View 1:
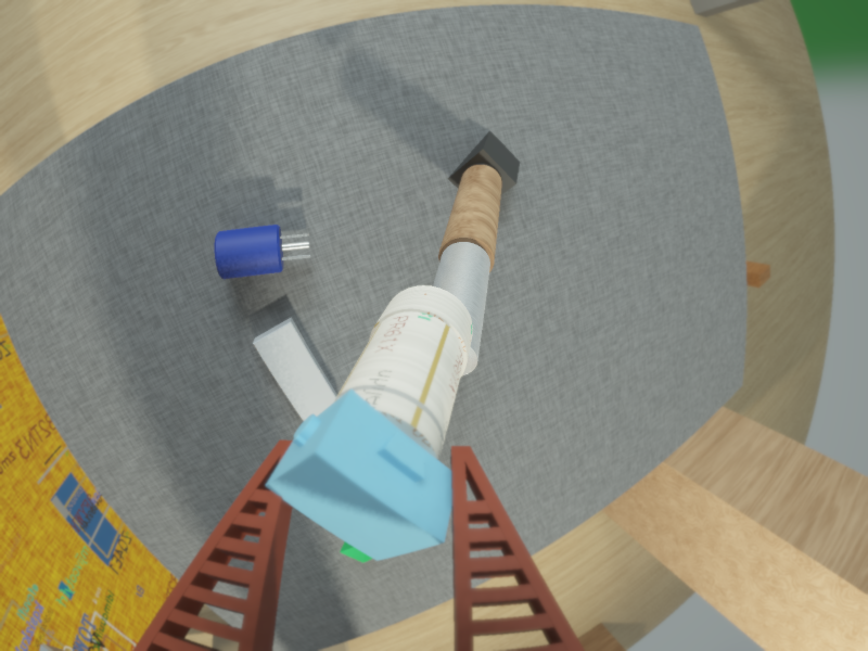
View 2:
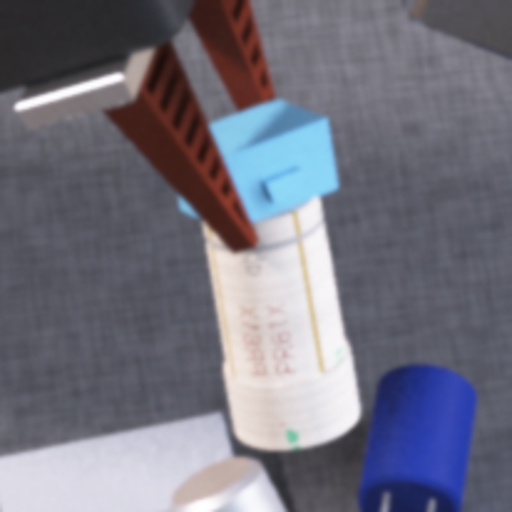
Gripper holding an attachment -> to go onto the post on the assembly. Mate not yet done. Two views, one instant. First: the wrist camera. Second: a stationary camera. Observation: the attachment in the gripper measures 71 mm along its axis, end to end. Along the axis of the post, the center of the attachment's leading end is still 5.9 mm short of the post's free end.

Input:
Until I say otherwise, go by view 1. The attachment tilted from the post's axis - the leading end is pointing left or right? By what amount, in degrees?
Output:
Right, 3 degrees
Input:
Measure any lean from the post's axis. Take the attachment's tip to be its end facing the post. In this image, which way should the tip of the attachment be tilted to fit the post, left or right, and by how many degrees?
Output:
Left, 3 degrees
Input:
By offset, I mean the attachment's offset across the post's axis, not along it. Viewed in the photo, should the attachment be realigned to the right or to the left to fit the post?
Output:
Right
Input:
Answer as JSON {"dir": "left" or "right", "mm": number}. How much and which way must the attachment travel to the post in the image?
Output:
{"dir": "right", "mm": 9}
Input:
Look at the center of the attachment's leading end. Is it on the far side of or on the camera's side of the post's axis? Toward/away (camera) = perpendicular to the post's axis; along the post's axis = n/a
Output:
Camera's side
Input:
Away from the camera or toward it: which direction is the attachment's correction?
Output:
Away from the camera.
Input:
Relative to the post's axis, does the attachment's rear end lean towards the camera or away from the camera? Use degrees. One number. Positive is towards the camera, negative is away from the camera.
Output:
17
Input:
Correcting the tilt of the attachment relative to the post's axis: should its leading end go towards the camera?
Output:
Yes
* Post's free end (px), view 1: [444, 361]
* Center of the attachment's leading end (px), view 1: [428, 326]
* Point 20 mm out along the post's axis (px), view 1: [435, 406]
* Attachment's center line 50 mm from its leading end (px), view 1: [382, 437]
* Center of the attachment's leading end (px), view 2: [297, 420]
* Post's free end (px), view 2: [210, 481]
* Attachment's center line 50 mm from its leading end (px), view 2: [262, 220]
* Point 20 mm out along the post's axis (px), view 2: [172, 409]
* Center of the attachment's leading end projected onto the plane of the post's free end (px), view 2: [308, 442]
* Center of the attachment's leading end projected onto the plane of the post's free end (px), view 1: [431, 314]
